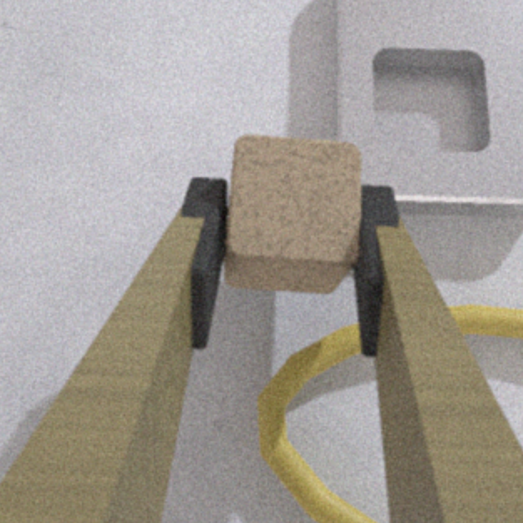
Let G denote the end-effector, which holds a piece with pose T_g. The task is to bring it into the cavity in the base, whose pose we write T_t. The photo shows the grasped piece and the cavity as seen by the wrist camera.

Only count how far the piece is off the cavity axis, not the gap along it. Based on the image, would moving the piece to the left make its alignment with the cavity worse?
Yes
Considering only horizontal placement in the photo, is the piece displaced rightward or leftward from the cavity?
It's displaced leftward.
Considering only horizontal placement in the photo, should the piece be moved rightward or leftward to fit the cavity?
It should be moved rightward.
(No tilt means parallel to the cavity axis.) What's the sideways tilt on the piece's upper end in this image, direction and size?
Right, 5°
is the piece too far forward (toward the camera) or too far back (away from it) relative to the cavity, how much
too far forward, 34 mm
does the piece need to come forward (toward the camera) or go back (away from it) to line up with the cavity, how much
back, 34 mm
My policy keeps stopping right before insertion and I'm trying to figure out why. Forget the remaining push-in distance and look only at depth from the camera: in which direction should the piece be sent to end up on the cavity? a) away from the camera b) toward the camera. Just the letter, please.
a
